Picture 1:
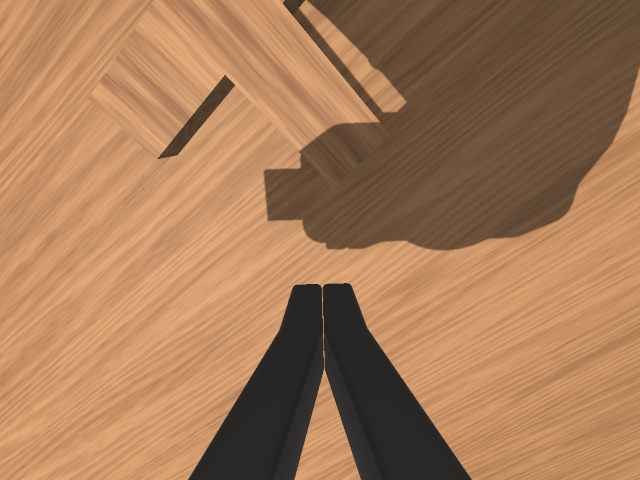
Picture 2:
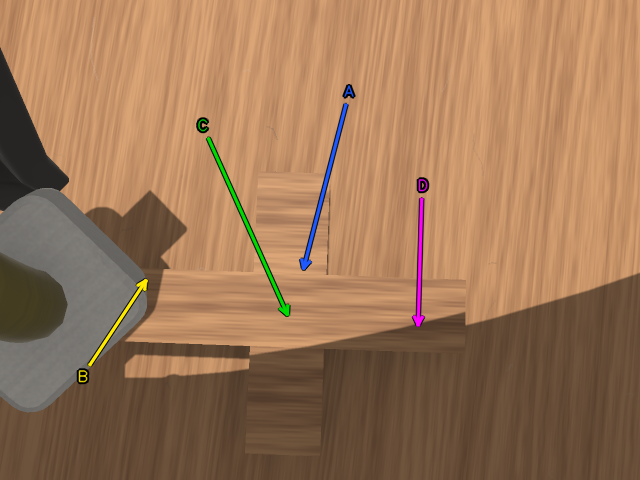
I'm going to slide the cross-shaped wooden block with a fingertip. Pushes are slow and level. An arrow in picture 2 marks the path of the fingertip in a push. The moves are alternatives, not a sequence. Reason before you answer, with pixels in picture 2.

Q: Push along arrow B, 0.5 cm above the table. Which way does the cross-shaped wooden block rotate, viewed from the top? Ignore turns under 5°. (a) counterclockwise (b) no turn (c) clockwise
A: Center of mass: [289, 310]
Path: [89, 364] to [145, 280]
Looking along the push, its line passes 5.6 cm left of the center of mass.
Pushing on the left turns it clockwise.
Answer: c

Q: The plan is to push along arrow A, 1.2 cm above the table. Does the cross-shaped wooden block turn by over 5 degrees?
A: Center of mass: [289, 310]
Path: [345, 104] to [303, 268]
Looking along the push, its line passes 0.1 cm left of the center of mass.
That leaves almost no lever to turn it.
Answer: No.
